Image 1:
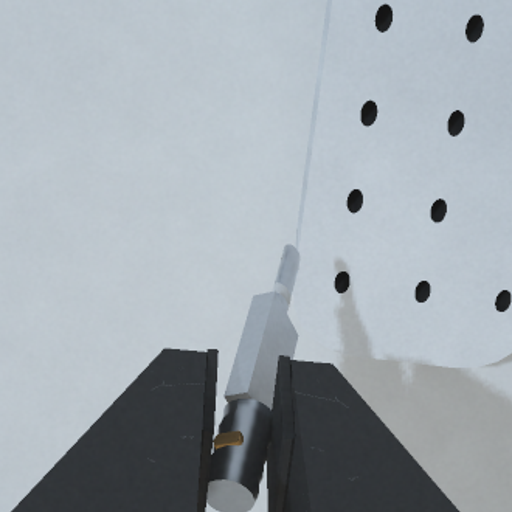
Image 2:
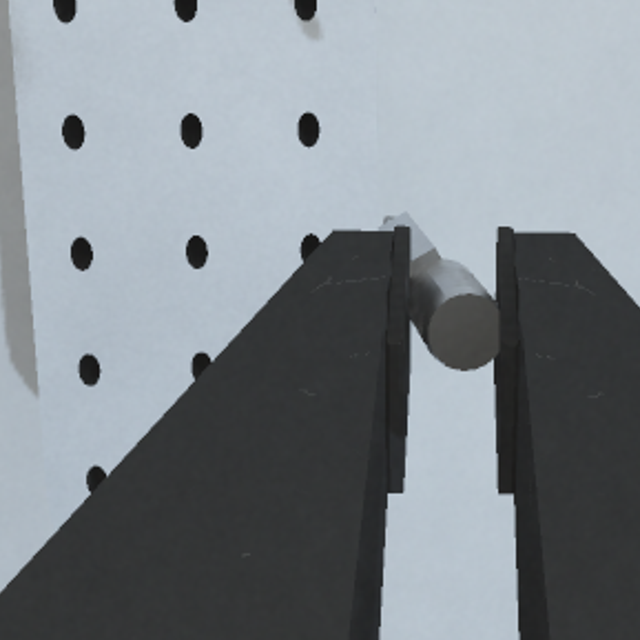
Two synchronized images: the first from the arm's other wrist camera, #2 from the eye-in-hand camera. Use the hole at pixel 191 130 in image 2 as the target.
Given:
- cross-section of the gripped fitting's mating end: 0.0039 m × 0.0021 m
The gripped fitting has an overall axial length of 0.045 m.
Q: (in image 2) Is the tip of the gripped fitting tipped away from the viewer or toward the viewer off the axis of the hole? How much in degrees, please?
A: away, 13°

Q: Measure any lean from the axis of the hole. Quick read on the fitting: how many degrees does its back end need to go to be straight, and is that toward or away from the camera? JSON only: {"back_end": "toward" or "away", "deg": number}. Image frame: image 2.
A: {"back_end": "away", "deg": 13}

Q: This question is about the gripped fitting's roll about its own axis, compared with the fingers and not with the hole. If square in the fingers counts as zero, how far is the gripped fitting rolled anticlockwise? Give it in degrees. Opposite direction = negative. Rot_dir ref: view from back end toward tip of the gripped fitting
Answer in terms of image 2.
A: +30

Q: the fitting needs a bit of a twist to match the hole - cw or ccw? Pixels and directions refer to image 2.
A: cw

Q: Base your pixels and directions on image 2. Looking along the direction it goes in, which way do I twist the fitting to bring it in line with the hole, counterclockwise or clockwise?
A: Twist it 28° clockwise.

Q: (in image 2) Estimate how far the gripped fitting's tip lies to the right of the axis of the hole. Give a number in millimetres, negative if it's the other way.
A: +24.2
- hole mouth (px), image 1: (438, 210)
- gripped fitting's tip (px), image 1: (292, 253)
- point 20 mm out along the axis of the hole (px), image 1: (449, 268)
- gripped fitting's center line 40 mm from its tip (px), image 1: (237, 462)
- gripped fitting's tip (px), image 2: (395, 231)
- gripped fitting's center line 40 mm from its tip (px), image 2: (455, 316)
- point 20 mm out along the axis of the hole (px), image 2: (172, 190)
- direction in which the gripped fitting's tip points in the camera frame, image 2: [-0.16, -0.09, 0.98]
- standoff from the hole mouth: 26.0 mm
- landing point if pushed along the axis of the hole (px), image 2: (392, 149)
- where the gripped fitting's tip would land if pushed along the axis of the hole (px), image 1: (296, 179)
